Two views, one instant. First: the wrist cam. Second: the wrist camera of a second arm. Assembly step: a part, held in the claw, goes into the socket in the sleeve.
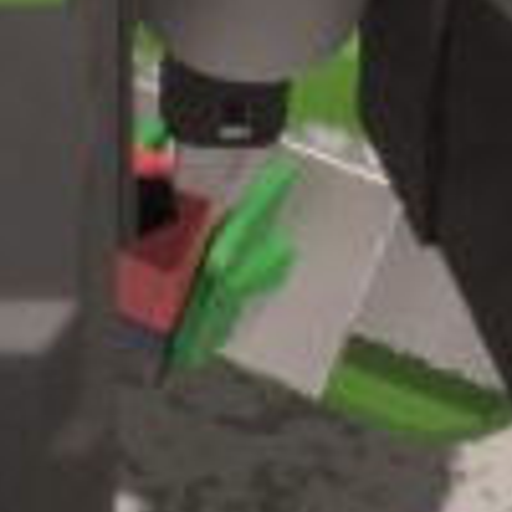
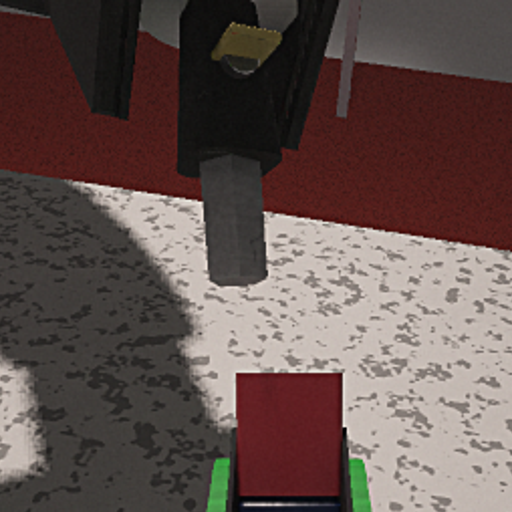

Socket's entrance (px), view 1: (143, 204)
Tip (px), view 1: (206, 168)
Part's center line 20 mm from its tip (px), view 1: (229, 64)
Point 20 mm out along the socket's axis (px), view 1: (145, 106)
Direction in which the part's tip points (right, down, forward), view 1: [-0.06, 0.61, 0.79]
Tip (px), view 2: (238, 281)
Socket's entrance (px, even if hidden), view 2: (289, 375)
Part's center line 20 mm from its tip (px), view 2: (225, 120)
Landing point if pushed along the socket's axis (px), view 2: (238, 374)
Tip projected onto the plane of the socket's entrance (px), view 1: (200, 223)
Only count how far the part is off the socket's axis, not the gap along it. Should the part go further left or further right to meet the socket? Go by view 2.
right
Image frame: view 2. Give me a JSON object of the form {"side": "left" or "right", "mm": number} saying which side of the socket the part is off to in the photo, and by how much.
{"side": "left", "mm": 6.8}
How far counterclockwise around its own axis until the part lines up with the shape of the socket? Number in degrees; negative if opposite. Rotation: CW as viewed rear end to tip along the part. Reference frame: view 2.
-26
